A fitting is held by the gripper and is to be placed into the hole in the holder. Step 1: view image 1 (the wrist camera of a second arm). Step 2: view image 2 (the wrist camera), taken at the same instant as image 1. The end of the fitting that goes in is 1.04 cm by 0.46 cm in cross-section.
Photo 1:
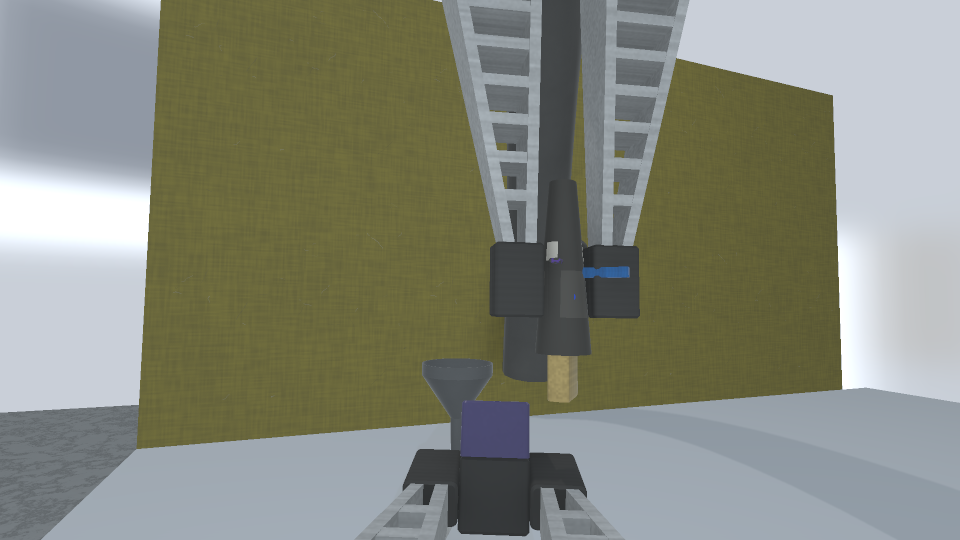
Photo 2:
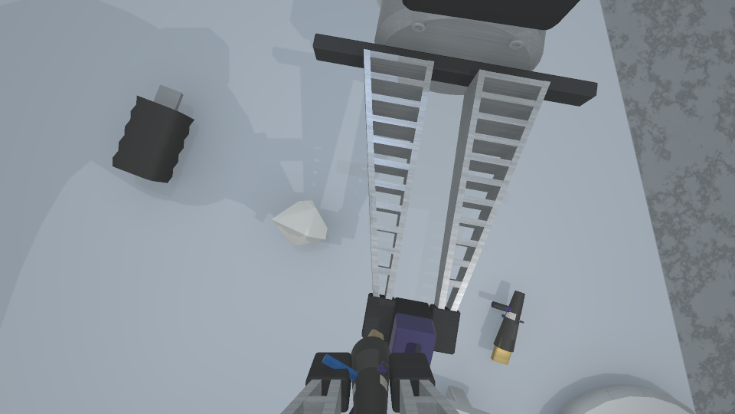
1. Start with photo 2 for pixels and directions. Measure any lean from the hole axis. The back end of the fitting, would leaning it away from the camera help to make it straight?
Yes
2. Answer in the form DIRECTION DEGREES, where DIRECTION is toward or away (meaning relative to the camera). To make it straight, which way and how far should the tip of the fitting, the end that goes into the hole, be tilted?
toward 10
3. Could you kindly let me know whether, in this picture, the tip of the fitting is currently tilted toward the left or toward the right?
The tip is tilted toward the left.
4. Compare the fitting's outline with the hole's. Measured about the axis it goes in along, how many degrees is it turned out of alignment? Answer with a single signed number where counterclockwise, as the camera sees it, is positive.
-20 degrees
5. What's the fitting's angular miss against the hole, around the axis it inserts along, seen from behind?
20 degrees clockwise
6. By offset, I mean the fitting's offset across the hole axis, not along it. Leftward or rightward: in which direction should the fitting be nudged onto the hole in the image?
Rightward
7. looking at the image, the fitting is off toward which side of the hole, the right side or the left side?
the left side
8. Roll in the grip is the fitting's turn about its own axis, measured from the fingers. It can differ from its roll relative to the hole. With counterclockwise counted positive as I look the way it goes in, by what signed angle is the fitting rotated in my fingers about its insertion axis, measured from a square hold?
-31°
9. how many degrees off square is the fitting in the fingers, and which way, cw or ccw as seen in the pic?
31° cw
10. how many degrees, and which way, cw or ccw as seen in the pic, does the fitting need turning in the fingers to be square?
31° ccw
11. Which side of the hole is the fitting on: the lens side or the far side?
the lens side
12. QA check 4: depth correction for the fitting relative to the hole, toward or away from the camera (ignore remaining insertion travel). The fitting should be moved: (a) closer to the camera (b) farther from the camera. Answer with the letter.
b
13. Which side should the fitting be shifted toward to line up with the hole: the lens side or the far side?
the far side
